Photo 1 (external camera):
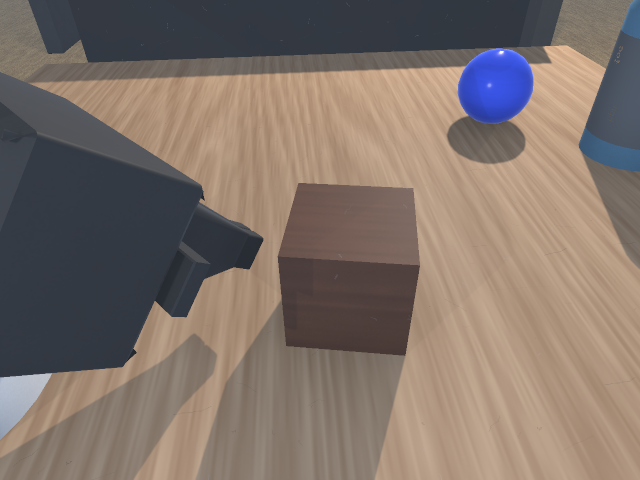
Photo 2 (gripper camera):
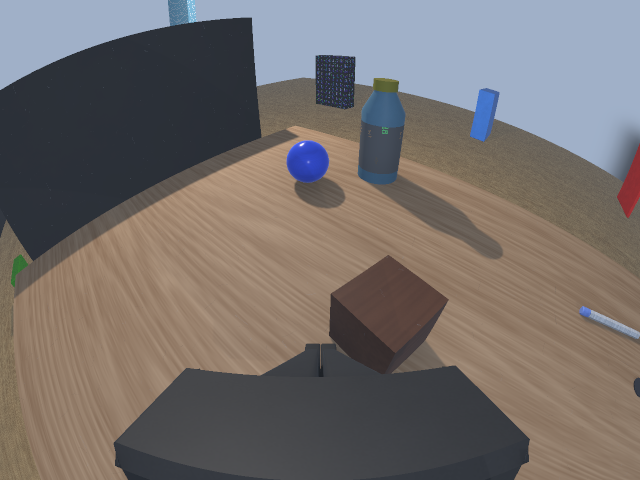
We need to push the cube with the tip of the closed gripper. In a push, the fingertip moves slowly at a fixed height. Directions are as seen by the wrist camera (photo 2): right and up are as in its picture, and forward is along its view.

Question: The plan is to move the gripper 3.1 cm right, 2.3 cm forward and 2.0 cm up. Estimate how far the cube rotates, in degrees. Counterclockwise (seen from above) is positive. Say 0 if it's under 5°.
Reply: -20

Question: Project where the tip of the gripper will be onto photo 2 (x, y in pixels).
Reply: (369, 310)

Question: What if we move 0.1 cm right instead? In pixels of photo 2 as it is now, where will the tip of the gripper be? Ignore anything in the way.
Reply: (322, 355)

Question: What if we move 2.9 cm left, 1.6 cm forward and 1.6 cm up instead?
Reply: (273, 320)

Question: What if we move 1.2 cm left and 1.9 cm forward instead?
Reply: (301, 343)

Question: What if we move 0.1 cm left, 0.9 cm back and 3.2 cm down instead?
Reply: (318, 409)

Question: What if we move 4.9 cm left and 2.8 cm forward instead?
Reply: (247, 336)

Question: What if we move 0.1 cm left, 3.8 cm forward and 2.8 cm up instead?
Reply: (319, 295)
